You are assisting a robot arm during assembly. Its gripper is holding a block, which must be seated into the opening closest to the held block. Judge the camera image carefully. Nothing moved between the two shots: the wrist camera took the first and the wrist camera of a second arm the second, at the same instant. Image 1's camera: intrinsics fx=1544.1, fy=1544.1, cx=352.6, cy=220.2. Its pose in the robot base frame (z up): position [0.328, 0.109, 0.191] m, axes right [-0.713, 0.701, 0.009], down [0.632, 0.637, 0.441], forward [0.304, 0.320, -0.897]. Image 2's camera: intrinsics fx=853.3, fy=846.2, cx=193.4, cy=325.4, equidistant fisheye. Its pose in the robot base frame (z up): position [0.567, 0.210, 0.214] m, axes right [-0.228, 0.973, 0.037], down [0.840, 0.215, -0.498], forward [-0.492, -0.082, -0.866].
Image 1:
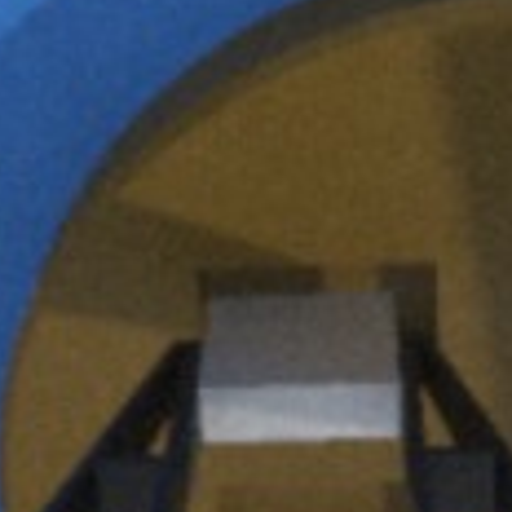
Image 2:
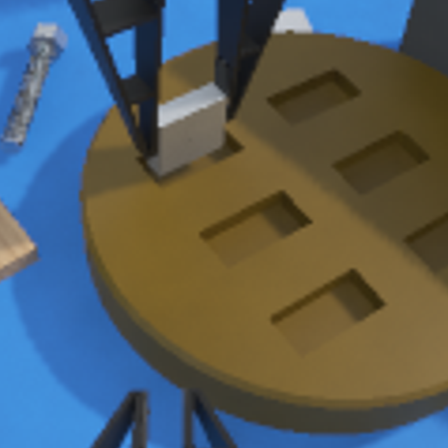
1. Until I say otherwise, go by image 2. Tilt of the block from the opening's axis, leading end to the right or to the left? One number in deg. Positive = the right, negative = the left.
0
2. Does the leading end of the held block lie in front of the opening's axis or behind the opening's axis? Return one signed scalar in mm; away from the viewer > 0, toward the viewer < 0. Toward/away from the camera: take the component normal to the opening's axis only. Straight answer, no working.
-1.0
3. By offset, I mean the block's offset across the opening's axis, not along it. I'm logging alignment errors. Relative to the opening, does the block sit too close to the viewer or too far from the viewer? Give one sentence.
It sits too close to the viewer.
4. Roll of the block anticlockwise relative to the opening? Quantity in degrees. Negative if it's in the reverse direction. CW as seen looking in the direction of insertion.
0
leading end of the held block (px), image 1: [303, 319]
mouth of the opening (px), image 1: [319, 316]
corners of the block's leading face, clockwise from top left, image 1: [211, 298], [393, 291], [394, 341], [215, 347]
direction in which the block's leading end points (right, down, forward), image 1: [-0.01, -0.44, 0.90]
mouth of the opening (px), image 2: [190, 153]
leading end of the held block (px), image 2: [184, 153]
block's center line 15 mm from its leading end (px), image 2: [186, 119]
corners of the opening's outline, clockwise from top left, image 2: [135, 158], [217, 120], [244, 149], [161, 190]
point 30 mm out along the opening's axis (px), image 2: [194, 82]
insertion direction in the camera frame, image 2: [-0.04, 0.50, 0.87]
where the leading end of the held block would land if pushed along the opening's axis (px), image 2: [184, 156]
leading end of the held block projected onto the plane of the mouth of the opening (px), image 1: [303, 315]
